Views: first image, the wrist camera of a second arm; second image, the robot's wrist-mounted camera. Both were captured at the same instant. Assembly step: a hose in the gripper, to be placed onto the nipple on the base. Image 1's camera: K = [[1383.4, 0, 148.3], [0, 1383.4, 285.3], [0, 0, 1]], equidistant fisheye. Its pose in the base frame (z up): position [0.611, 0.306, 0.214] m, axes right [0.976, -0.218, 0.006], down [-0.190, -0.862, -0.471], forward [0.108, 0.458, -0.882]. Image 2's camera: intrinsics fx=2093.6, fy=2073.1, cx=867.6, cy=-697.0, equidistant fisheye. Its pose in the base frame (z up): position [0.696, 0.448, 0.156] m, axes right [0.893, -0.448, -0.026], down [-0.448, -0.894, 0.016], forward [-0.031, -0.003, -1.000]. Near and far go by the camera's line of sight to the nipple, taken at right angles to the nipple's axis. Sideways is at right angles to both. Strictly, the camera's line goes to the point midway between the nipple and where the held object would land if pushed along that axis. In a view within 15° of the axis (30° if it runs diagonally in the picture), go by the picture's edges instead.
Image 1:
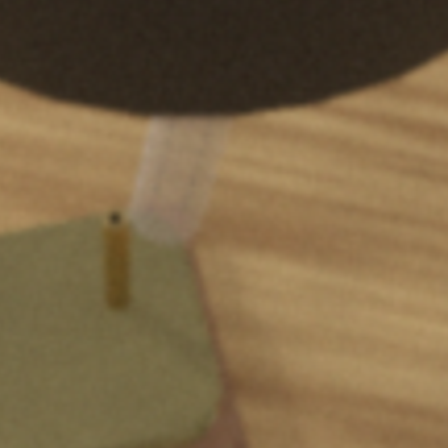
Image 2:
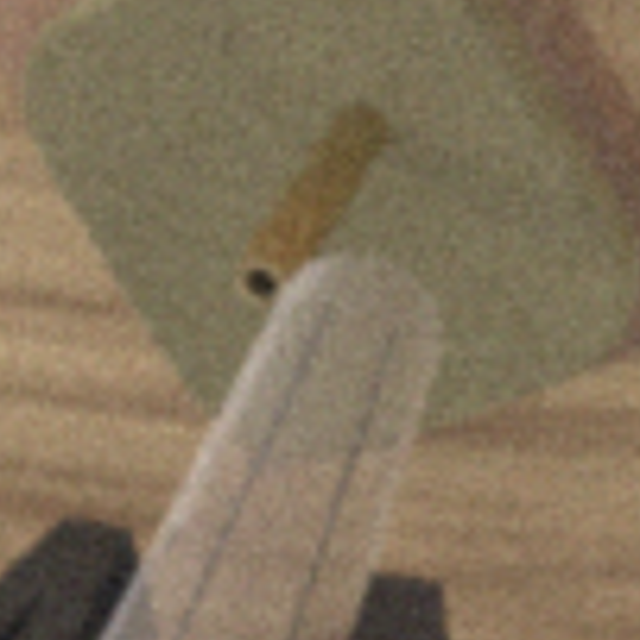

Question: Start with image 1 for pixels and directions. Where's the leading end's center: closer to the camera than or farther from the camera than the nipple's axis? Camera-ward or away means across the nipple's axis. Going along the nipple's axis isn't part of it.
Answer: Closer

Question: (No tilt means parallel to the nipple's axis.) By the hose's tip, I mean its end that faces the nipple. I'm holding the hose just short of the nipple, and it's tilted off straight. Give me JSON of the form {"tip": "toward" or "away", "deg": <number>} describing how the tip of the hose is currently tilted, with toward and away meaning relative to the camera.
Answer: {"tip": "toward", "deg": 6}

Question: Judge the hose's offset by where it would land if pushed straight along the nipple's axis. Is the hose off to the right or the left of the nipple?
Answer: It's off to the right.

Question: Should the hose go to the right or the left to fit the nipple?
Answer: It should go to the left.

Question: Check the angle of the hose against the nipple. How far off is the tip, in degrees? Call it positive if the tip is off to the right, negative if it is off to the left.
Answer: -9°

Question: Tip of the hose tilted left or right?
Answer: Left

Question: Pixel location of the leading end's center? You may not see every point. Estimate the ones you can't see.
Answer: [164, 217]

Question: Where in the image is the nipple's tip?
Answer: [115, 218]

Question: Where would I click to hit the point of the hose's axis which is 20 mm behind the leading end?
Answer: [190, 127]

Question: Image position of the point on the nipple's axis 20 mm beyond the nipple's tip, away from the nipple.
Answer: [113, 142]

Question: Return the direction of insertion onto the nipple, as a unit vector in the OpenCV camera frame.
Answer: [-0.01, 0.47, 0.88]

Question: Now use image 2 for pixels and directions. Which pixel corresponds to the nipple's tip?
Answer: [261, 283]

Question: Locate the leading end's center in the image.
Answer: [359, 326]

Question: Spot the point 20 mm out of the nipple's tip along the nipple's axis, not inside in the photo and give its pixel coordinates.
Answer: [159, 438]

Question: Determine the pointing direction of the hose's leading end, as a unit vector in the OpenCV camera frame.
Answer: [-0.10, 0.13, 0.99]

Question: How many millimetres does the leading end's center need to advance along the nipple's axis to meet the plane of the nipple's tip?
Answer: 3.9 mm

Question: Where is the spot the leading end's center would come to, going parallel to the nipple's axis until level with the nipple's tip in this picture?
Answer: [374, 298]

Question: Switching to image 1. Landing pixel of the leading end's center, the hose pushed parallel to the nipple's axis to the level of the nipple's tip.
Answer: [164, 230]
